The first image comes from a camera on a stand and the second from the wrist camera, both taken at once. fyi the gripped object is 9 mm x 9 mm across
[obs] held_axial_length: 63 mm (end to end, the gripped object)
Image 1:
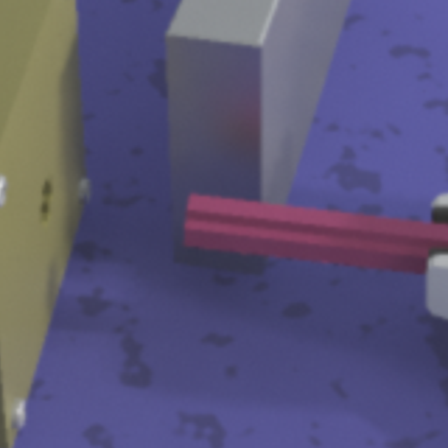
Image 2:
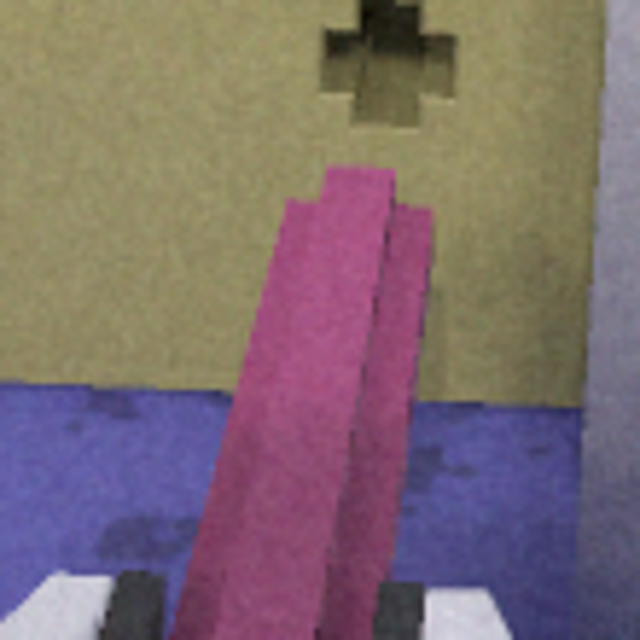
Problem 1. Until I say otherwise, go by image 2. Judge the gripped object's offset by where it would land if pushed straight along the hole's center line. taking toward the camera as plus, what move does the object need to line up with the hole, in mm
+1.7 mm
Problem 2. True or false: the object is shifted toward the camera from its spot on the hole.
False
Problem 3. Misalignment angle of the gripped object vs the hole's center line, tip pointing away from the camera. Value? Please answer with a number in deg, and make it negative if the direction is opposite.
-2
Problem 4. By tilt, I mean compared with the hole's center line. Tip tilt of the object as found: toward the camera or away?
As found, the tip is tilted 2° toward the camera.
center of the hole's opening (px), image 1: (46, 202)
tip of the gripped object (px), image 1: (188, 220)
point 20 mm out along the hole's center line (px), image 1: (152, 210)
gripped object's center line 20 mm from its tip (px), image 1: (294, 233)
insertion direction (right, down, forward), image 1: [-0.99, -0.06, 0.10]
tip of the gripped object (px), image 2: (359, 233)
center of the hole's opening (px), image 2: (387, 65)
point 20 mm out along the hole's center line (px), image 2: (367, 168)
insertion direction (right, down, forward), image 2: [-0.01, -0.29, 0.96]
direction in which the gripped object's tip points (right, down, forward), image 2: [0.00, -0.33, 0.95]
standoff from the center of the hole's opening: 26.7 mm
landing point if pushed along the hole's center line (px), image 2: (387, 88)
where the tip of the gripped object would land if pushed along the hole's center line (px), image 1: (47, 208)
